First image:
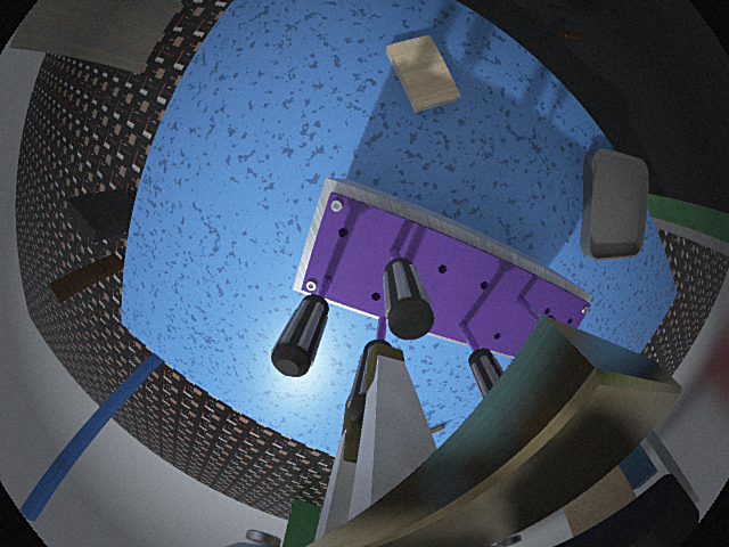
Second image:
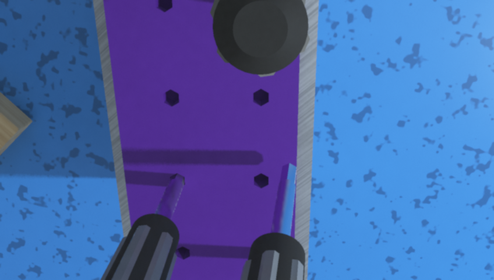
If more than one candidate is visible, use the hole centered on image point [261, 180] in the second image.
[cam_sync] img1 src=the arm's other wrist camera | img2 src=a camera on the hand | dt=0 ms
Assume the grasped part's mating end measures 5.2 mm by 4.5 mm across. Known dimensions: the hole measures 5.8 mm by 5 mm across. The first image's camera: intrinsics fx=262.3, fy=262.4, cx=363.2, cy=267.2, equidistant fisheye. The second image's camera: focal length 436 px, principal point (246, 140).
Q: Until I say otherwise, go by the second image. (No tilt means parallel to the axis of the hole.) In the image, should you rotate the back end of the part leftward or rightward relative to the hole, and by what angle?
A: Rightward, 8°
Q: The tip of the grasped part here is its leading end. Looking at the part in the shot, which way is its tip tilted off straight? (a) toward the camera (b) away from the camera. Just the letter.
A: a
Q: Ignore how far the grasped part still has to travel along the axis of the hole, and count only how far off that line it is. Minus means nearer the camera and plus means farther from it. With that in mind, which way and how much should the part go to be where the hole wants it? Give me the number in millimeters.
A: +6.9 mm
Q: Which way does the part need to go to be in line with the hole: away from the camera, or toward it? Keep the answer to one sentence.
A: It needs to go away from the camera.
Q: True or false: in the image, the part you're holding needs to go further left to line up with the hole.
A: True
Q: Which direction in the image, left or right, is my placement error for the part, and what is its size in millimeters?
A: Right, 9.6 mm
